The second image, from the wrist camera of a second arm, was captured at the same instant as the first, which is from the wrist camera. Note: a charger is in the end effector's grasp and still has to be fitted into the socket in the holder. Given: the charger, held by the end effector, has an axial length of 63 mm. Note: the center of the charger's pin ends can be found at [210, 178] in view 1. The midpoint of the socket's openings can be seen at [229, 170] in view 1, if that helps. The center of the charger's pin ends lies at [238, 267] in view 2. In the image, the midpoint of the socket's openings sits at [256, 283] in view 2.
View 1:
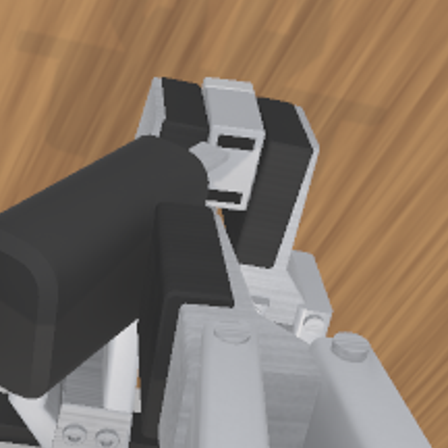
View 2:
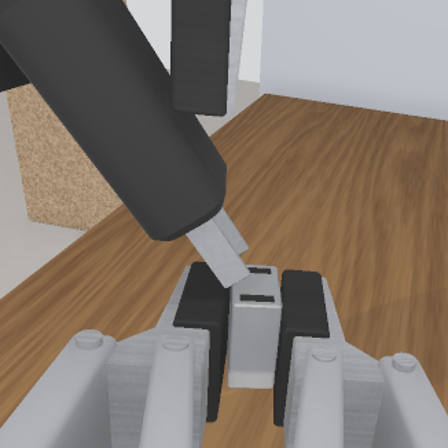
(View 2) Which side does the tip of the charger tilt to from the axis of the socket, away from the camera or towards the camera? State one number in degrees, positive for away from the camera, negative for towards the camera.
1
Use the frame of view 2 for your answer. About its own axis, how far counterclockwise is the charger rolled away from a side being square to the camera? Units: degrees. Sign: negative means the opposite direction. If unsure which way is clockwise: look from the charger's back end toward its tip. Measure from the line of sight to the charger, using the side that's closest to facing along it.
-15
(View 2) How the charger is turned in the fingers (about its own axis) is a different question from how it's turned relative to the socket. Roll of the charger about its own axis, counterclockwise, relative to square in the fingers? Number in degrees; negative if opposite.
-1
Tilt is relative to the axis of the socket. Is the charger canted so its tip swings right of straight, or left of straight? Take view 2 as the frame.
Right
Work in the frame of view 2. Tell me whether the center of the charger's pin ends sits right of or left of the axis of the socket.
Left
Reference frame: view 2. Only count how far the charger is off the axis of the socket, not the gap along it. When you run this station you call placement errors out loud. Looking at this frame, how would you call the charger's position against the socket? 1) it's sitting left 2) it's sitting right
1
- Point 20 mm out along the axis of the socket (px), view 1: [239, 224]
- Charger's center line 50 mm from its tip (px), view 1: [54, 283]
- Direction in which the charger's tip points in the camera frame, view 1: [0.55, -0.41, 0.73]
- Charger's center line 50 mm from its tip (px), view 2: [90, 55]
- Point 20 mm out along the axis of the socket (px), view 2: [263, 201]
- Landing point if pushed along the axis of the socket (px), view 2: [237, 283]
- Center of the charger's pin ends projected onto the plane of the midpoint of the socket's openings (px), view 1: [208, 168]
